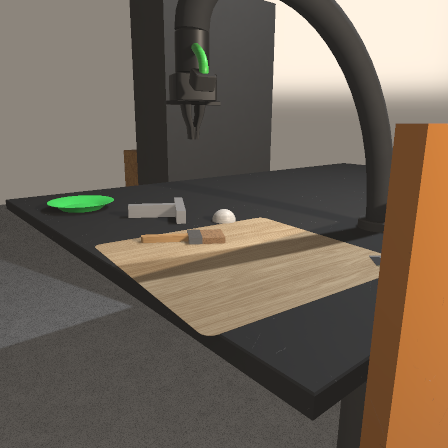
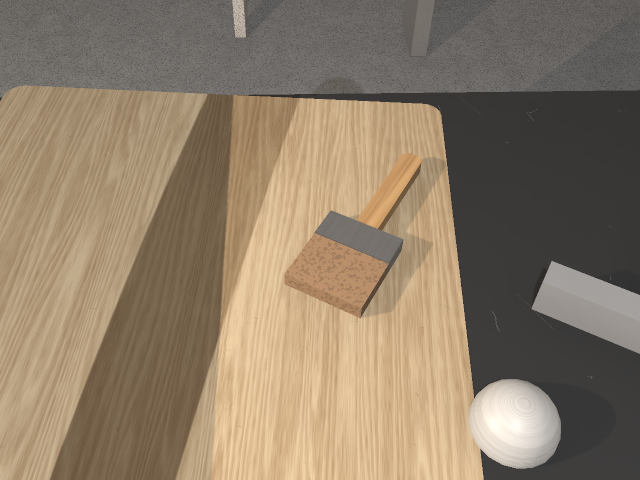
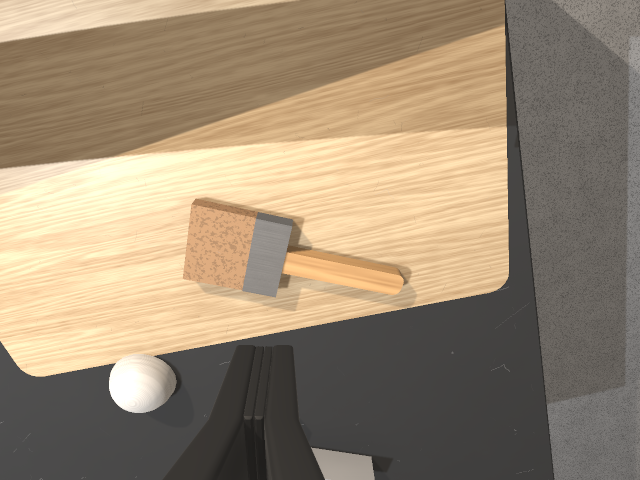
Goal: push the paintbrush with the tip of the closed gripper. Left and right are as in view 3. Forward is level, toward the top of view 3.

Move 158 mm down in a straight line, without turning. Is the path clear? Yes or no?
Yes
